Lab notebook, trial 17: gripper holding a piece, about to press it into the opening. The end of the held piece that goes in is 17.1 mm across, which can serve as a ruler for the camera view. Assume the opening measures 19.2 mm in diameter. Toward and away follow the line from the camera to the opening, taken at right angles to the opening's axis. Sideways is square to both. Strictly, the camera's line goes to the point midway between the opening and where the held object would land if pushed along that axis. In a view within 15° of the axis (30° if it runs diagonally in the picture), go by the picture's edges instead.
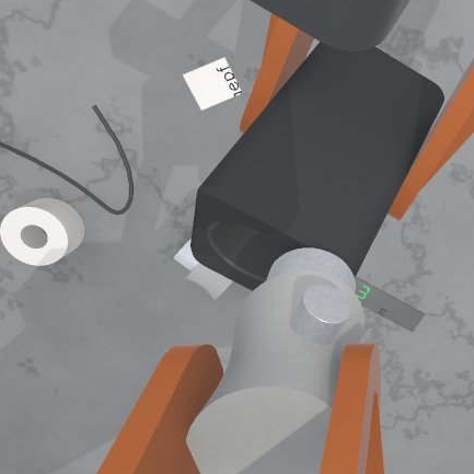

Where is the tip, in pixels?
(313, 280)
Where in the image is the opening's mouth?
(250, 254)
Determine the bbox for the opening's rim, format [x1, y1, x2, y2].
[209, 223, 292, 281]
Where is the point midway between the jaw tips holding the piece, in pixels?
(286, 358)
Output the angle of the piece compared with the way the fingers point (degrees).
0°
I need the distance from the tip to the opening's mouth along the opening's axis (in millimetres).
3.3 mm
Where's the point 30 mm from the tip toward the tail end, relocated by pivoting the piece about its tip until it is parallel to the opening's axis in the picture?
(233, 422)
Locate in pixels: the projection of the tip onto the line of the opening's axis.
(242, 266)
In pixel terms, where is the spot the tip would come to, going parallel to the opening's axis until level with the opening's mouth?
(320, 267)
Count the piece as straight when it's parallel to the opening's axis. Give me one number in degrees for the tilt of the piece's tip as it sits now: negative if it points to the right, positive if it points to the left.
+8°
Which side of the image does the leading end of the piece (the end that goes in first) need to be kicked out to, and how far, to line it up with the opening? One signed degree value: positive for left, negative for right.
-8°
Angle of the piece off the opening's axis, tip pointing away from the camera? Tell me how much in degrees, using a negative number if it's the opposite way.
22
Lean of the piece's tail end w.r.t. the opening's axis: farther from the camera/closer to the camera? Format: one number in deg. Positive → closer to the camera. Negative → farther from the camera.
22
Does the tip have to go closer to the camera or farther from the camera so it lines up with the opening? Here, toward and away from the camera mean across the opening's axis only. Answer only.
farther
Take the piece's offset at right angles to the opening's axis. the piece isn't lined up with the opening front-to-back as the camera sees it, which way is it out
forward, toward the camera
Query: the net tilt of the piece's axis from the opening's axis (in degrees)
23°
